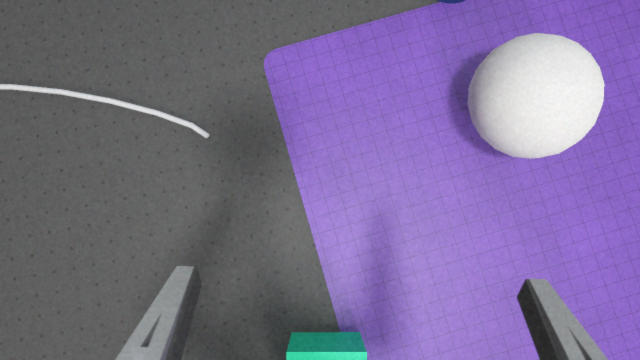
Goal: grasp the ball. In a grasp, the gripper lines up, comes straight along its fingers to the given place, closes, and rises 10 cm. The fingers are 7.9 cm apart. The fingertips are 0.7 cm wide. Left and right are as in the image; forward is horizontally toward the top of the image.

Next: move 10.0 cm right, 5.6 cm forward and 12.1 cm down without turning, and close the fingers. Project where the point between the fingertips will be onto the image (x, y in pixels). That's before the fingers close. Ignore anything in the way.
(529, 142)

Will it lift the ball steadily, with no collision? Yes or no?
No
